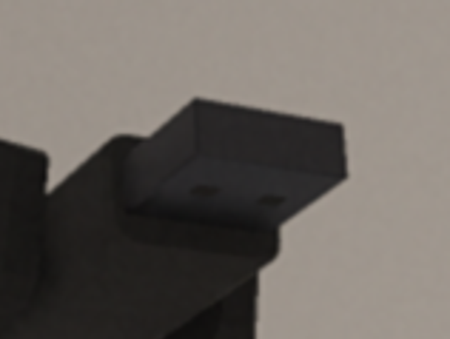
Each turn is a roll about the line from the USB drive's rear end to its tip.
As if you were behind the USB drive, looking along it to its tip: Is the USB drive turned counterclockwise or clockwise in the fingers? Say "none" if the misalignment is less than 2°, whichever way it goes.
Clockwise
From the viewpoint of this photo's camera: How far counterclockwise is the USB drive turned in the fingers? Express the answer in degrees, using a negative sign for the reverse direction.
8
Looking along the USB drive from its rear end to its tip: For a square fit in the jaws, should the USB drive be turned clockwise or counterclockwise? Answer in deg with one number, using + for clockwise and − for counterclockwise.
-8
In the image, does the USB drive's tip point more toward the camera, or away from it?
Toward
